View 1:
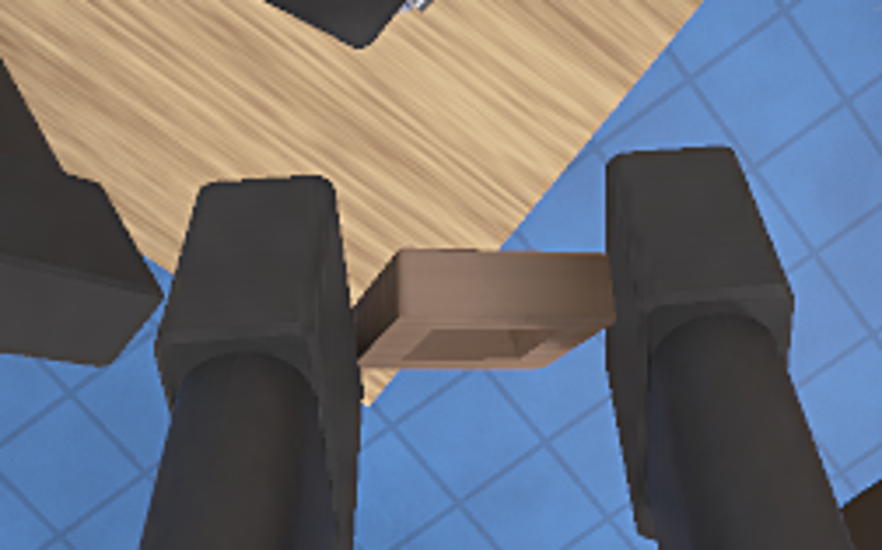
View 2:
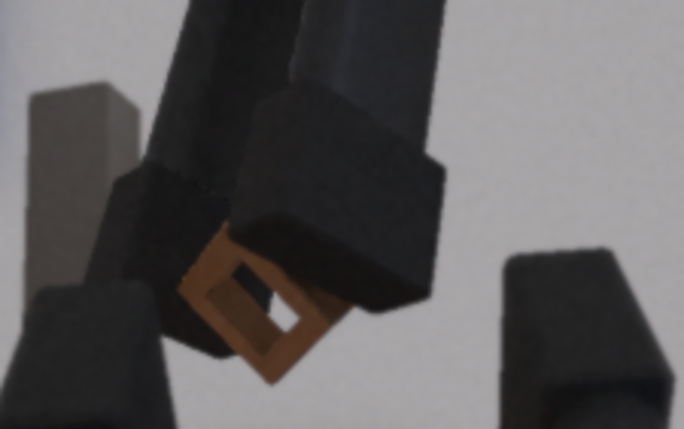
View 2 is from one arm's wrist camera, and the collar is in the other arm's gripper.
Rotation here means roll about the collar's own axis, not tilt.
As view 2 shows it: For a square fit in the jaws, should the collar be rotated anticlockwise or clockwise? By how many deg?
clockwise, 19.1°
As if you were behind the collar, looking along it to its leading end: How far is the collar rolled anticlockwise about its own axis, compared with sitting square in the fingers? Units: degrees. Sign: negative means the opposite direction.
-19.1
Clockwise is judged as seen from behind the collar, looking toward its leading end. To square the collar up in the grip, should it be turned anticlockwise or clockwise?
anticlockwise
